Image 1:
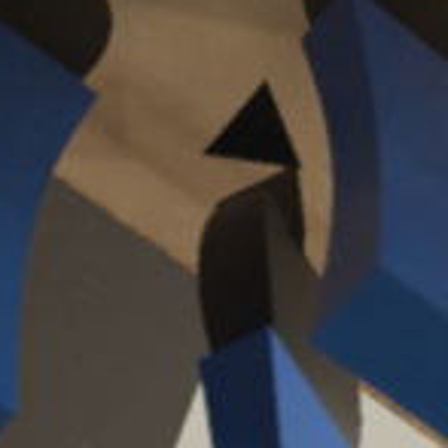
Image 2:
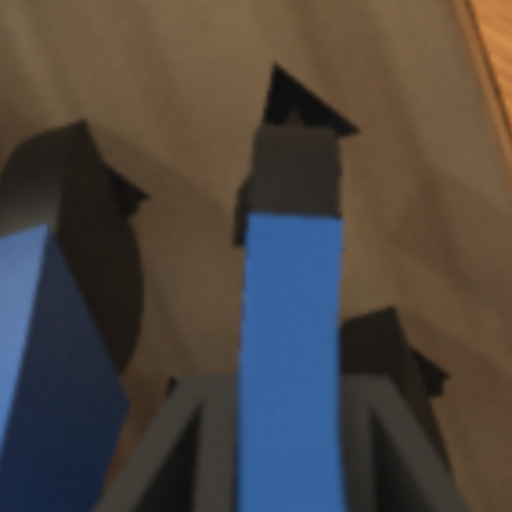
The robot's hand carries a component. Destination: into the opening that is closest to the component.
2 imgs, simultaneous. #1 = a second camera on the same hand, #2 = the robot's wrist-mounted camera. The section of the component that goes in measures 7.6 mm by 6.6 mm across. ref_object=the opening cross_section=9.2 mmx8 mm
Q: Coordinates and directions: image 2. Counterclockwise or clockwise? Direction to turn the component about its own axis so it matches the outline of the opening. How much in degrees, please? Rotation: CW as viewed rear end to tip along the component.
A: 23° counterclockwise
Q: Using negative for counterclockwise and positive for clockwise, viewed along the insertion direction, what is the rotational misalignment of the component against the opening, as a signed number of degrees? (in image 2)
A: +23°
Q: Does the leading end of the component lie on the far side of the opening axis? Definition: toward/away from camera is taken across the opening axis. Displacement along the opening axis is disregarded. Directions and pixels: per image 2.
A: no
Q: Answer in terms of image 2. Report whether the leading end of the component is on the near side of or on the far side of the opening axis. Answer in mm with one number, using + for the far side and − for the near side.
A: -1.6
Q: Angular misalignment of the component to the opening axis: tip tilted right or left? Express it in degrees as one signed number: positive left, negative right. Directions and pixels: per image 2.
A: 0
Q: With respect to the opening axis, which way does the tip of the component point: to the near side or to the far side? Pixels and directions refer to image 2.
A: far side
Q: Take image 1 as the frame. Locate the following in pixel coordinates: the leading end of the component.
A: (268, 201)
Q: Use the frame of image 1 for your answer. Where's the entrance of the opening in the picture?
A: (256, 134)
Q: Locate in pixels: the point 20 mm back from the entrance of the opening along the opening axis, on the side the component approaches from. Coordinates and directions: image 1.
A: (253, 235)
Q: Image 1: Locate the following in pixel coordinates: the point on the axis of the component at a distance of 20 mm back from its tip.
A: (281, 339)
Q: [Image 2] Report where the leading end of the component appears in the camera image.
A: (290, 164)
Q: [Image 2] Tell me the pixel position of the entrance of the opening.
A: (296, 120)
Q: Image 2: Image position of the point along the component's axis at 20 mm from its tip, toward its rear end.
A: (288, 272)
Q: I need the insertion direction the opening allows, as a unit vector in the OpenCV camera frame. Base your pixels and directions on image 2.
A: [0.01, -0.45, 0.89]
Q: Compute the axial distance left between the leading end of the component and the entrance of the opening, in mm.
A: 11.3
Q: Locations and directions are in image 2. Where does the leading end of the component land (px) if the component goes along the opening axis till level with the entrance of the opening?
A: (291, 101)
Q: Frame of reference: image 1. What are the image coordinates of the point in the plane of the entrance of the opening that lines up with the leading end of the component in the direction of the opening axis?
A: (269, 147)
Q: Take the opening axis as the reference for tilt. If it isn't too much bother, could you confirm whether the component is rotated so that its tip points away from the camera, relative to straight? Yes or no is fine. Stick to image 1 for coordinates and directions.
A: No
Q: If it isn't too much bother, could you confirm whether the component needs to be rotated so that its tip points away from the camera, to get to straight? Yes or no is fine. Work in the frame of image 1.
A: Yes
